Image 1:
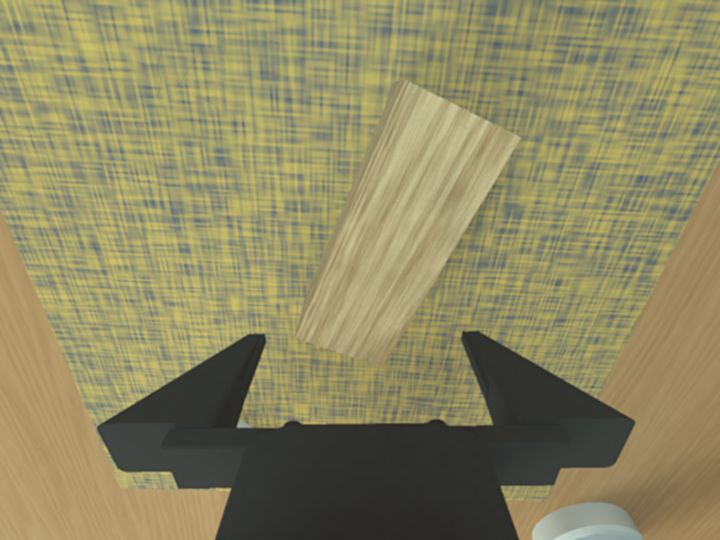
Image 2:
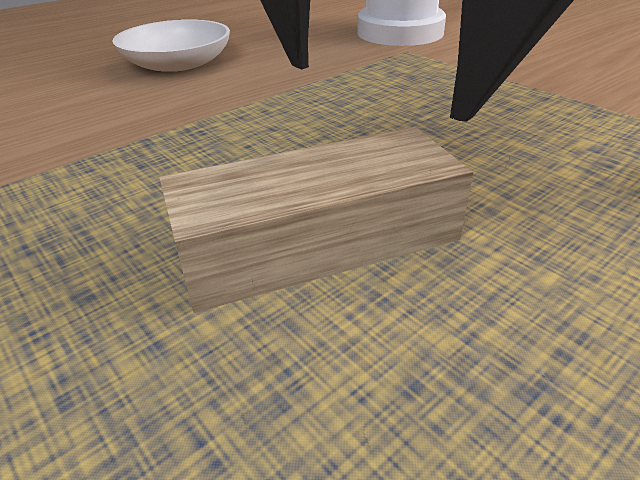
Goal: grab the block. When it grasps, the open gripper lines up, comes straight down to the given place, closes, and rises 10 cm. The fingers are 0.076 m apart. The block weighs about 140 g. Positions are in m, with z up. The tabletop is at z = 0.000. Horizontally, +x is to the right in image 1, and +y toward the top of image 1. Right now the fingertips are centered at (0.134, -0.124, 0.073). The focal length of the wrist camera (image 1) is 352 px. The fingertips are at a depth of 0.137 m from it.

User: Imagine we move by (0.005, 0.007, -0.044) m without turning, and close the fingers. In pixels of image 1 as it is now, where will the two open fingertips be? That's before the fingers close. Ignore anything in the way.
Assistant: (295, 270) and (450, 268)

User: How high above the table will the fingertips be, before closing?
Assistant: 0.029 m

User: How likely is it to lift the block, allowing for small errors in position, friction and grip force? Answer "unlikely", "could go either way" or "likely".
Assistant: likely

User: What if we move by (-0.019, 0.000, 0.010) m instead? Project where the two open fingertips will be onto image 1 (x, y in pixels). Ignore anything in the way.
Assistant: (206, 354) and (414, 352)

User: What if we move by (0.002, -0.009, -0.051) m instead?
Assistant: (294, 290) and (437, 288)

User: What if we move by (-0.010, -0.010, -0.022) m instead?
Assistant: (257, 324) and (423, 322)

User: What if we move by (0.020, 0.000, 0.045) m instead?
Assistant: (300, 439) and (575, 436)
